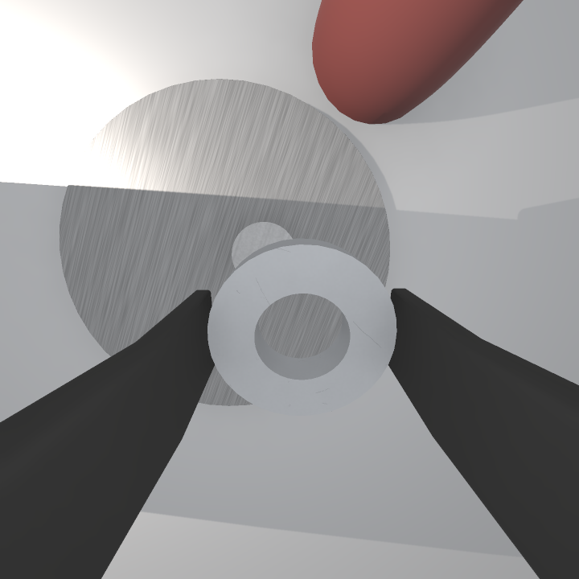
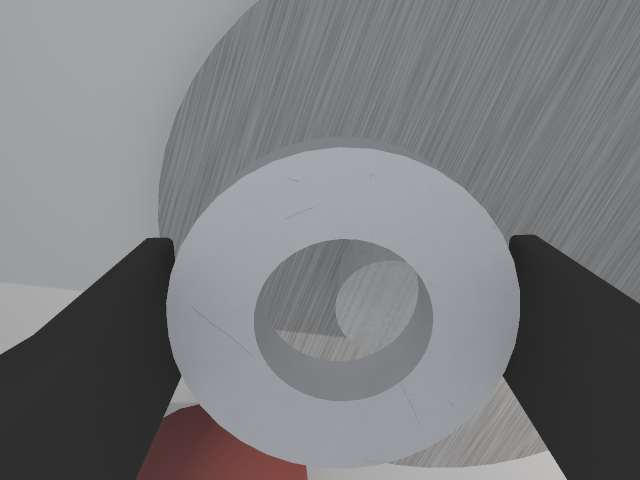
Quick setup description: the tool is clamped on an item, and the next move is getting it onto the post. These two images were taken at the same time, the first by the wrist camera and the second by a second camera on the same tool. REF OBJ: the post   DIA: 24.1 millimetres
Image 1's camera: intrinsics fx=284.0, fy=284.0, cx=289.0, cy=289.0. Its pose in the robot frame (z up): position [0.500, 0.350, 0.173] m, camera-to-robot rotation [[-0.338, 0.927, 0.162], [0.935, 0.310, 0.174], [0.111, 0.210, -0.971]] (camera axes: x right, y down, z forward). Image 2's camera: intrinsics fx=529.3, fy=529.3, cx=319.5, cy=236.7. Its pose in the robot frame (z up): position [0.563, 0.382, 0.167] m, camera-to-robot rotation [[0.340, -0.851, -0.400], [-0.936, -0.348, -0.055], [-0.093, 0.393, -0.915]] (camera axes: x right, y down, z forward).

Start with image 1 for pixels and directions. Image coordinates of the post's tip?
(264, 255)
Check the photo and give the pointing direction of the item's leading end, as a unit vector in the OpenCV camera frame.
[-0.01, -0.30, 0.95]
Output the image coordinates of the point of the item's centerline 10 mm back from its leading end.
(302, 336)
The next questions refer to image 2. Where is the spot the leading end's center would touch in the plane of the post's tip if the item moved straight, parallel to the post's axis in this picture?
(346, 232)
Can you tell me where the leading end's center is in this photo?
(339, 292)
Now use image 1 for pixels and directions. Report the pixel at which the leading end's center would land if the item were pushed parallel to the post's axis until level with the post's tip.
(290, 300)
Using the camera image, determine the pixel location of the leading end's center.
(300, 321)
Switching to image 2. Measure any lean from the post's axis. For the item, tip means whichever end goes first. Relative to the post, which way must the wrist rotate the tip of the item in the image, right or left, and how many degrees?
Right, 6.0 degrees
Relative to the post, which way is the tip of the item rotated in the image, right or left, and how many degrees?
Left, 6.0 degrees
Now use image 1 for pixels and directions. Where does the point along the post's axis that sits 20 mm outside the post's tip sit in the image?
(266, 261)
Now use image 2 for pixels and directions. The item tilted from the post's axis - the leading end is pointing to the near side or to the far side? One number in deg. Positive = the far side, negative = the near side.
5.4
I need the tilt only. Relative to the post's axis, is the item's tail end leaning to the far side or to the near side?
near side
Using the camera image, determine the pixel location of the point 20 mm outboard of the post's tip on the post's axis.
(393, 367)
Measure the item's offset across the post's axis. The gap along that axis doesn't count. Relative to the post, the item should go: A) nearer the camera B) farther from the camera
B
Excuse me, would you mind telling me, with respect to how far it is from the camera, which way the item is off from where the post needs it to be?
Too near the camera
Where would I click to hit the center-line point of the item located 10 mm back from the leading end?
(343, 319)
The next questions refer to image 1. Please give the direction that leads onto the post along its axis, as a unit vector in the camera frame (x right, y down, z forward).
[-0.11, -0.21, 0.97]
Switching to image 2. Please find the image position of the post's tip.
(390, 310)
